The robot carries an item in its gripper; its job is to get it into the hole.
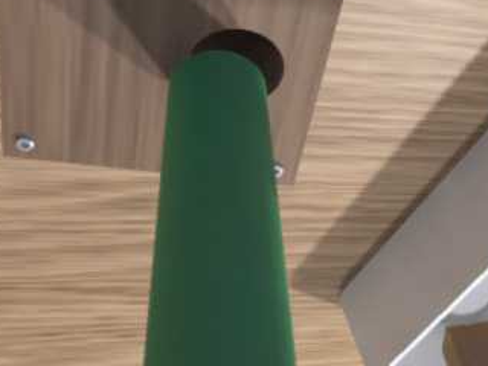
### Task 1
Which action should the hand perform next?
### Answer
Swing the item's tail end 4° farther from the camera, pivoting on its tip. Shift the item 4 mm right and 1 mm closer to the camera. Then slide it straight in.
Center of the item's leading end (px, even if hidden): (217, 86)
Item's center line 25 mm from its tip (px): (217, 167)
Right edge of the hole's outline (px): (284, 69)
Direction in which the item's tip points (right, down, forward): [0.00, -0.48, 0.88]
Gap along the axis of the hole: 4 mm
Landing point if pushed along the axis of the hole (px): (217, 72)
